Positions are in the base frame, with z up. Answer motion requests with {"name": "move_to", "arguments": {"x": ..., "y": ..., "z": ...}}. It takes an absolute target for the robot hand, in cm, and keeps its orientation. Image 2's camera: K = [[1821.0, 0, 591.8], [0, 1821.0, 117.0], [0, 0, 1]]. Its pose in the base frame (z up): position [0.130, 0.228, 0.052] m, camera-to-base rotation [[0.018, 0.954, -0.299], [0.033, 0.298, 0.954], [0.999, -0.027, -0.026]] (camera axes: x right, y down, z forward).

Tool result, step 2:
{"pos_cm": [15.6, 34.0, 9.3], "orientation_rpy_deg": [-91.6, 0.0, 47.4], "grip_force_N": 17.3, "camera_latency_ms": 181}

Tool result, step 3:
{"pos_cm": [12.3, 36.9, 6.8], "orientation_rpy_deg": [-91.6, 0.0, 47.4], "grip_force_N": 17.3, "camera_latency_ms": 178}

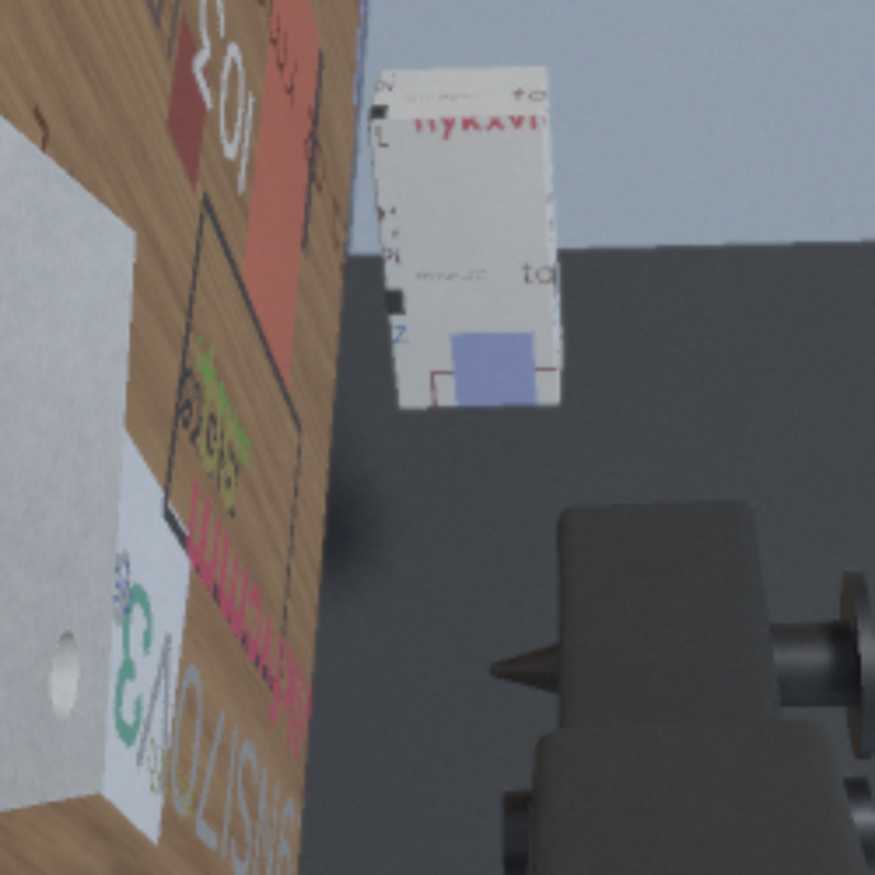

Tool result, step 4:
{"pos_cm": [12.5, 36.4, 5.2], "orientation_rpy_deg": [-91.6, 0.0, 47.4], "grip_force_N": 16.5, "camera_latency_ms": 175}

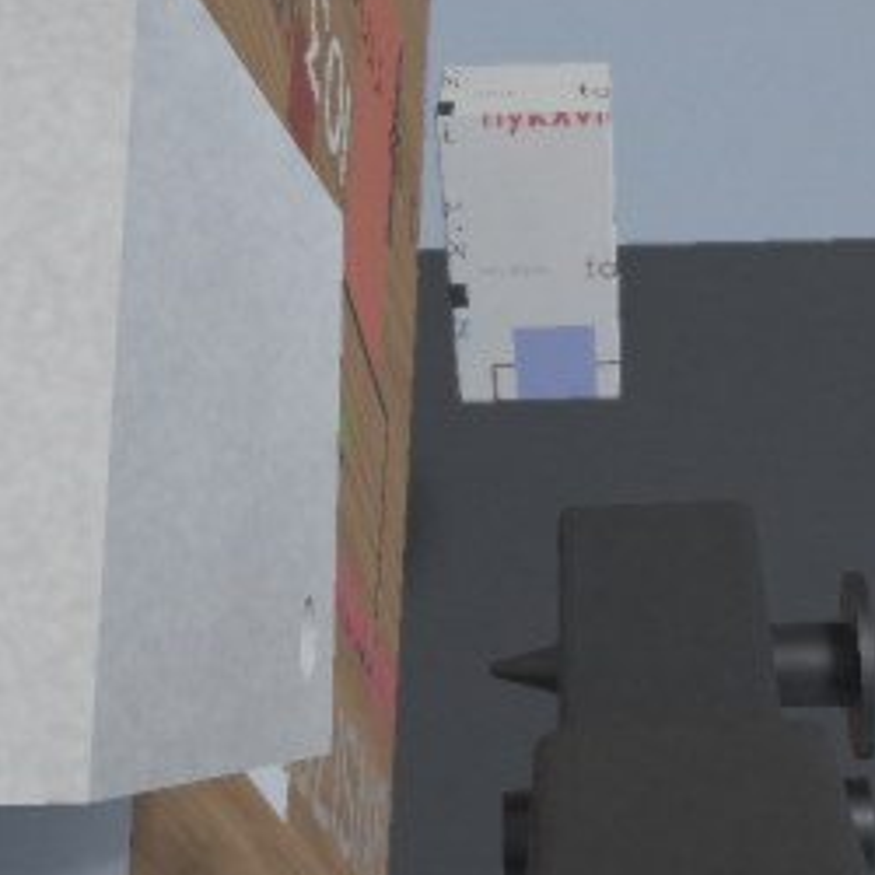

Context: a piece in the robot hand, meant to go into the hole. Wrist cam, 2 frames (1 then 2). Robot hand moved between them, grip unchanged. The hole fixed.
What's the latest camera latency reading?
175 ms

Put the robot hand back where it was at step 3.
{"name": "move_to", "arguments": {"x": 12.3, "y": 36.9, "z": 6.8}}
